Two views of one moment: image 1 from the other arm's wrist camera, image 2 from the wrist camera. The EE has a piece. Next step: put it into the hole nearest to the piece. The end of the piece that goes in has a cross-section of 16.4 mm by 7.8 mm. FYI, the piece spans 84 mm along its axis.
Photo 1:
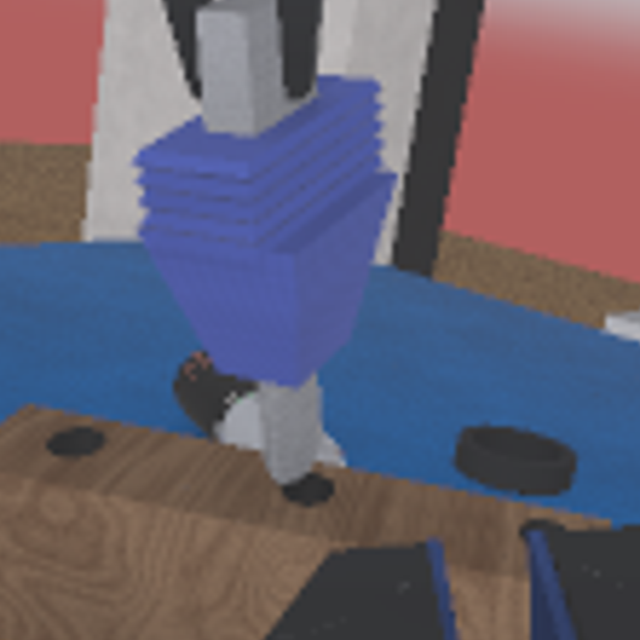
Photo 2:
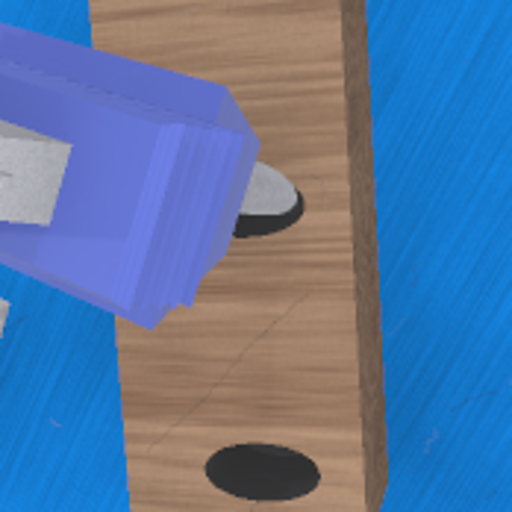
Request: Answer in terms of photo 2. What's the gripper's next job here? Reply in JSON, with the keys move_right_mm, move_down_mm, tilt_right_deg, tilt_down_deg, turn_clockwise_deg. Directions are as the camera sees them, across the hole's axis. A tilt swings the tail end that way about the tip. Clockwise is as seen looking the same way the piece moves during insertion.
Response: {"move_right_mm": -2.8, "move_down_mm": 3.6, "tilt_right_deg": 16, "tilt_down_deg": 9, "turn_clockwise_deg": -19}

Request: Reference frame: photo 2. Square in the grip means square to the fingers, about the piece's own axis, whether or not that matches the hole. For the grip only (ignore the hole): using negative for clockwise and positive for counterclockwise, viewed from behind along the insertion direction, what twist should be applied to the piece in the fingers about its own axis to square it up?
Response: 19°

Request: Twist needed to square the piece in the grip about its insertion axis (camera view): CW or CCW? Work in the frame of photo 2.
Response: CCW

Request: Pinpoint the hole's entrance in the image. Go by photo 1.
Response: (308, 488)

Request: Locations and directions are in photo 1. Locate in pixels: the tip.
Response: (295, 466)

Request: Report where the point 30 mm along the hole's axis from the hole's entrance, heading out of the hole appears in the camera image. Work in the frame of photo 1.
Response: (334, 328)

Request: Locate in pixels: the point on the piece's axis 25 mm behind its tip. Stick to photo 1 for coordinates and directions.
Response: (284, 345)

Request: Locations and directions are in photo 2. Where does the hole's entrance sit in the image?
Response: (244, 206)

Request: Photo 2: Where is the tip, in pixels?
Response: (260, 186)

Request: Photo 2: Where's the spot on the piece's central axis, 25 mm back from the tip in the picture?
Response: (177, 178)

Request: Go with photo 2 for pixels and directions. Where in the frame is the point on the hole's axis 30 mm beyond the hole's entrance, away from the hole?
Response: (198, 237)

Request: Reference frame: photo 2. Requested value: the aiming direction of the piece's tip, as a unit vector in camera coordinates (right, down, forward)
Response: [0.66, 0.00, 0.75]

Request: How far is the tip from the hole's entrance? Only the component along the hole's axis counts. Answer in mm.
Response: 3 mm

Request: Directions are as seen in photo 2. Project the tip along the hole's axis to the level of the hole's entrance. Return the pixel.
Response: (263, 184)

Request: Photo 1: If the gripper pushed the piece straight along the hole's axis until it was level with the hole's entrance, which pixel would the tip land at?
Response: (293, 479)

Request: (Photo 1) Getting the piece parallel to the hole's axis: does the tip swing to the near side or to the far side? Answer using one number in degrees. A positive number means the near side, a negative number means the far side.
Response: 14

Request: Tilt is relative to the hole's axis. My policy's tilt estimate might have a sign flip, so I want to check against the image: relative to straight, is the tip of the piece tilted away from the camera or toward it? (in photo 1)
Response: The tip is tilted away from the camera.
